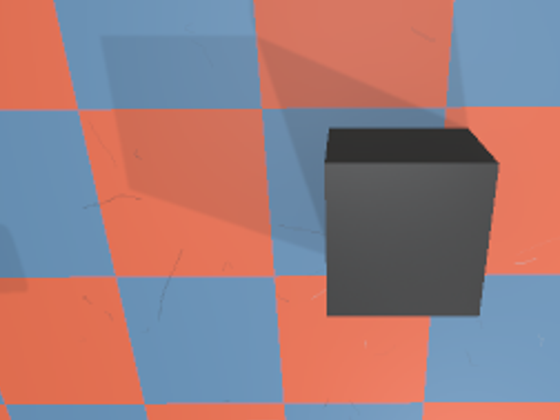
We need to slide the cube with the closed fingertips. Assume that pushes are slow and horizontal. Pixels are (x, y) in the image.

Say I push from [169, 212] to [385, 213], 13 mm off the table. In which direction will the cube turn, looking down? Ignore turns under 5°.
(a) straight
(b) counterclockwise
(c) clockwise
a
